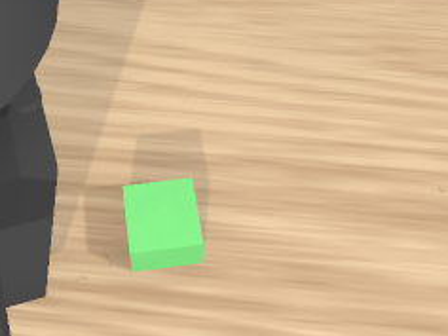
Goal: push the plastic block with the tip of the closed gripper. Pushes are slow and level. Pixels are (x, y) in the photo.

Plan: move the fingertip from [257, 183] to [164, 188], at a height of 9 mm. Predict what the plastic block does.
It slides, and turns counterclockwise by about 35° (seen from above).

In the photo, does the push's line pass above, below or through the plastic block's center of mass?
Above it

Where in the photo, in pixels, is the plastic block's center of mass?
[162, 224]
